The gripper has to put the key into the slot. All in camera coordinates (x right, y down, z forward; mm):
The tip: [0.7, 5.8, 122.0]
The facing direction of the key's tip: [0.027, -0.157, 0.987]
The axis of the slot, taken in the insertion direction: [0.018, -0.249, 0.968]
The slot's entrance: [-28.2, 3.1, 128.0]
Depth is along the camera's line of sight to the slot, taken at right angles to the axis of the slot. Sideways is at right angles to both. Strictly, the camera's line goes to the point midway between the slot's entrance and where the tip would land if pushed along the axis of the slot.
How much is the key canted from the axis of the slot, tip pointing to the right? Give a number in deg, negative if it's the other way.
3

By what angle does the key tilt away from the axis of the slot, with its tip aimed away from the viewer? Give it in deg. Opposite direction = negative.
5

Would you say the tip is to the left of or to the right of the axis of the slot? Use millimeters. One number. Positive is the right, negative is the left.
27
